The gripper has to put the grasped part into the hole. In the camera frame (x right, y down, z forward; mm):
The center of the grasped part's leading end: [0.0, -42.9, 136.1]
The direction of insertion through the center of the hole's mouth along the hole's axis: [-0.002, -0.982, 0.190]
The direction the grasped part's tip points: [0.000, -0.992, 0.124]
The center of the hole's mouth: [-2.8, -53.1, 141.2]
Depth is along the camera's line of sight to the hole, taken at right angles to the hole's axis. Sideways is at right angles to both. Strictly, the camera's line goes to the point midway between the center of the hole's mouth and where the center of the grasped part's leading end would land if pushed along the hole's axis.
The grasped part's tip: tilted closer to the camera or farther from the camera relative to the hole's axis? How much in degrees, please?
closer, 4 degrees
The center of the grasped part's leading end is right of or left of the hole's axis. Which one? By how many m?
right, 0.003 m
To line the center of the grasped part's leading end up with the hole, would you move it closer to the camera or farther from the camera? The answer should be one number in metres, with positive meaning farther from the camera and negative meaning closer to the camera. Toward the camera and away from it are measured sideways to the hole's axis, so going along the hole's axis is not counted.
0.003
